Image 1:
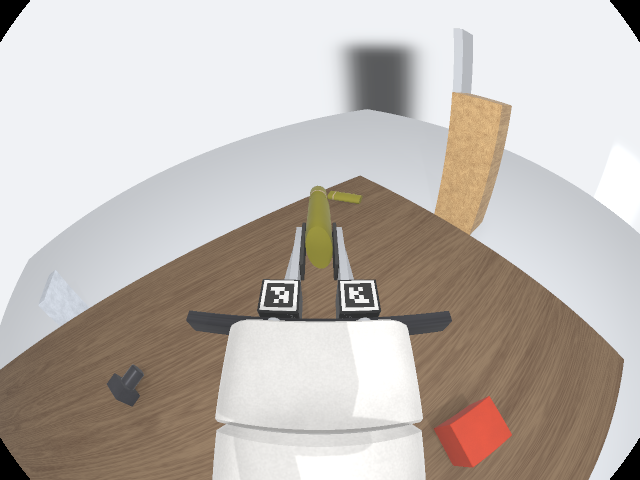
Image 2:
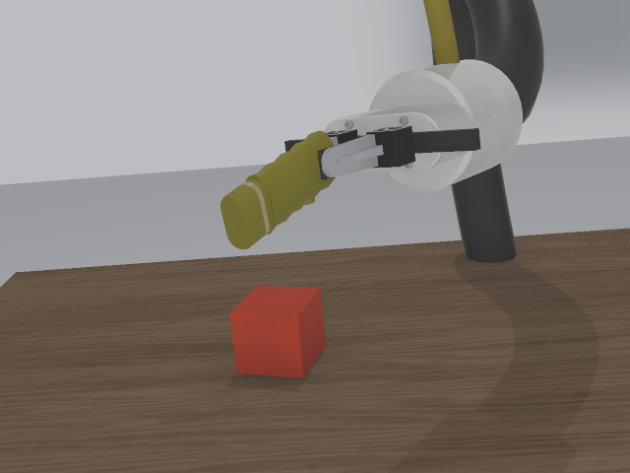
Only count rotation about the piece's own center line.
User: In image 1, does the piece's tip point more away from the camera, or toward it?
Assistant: away

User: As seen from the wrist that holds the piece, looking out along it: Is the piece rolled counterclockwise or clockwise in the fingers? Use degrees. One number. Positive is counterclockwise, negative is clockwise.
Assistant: 7.1

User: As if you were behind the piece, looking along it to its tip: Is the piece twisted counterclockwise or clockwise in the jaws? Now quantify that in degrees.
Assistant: 7.1 deg counterclockwise
